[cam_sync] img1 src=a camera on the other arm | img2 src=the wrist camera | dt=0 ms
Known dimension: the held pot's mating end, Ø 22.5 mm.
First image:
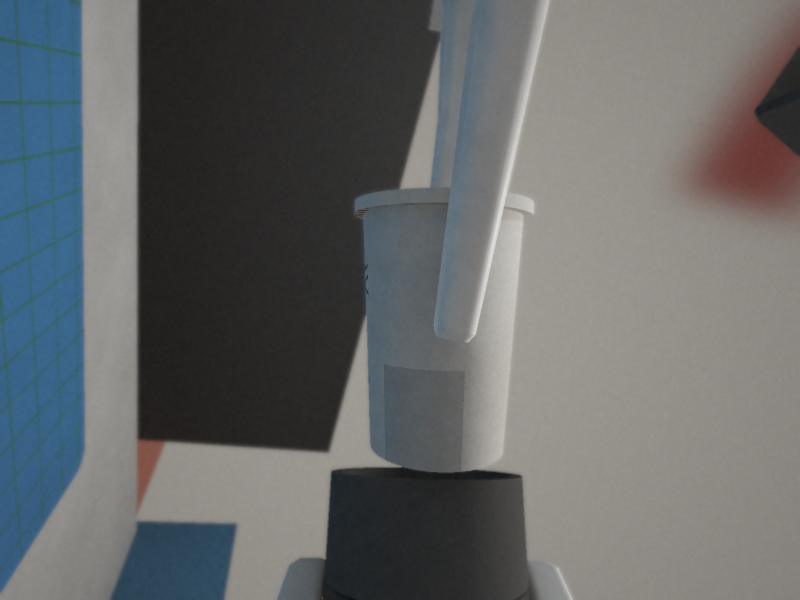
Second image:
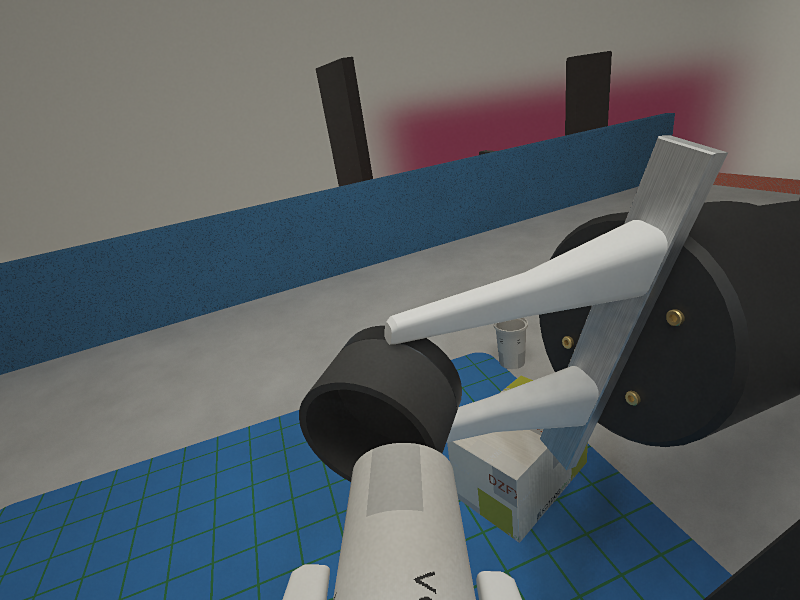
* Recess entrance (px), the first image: (425, 472)
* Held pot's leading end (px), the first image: (435, 443)
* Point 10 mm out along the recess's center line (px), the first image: (425, 418)
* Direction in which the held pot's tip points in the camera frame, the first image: [-0.02, 1.00, 0.05]
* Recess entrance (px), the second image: (365, 442)
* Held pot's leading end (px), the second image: (403, 475)
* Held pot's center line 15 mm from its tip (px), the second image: (403, 544)
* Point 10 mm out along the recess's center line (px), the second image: (346, 475)
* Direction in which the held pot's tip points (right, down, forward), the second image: [0.00, -0.56, 0.83]
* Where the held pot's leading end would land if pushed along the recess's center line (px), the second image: (410, 457)
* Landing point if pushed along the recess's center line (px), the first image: (435, 477)
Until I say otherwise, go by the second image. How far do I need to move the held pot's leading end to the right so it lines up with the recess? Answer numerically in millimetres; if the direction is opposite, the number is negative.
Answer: -11
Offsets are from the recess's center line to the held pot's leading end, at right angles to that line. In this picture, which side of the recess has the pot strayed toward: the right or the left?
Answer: It has strayed toward the right.
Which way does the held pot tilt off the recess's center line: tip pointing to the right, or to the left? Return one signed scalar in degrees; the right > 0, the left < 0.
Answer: -20.2
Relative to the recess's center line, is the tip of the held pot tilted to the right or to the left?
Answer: Left
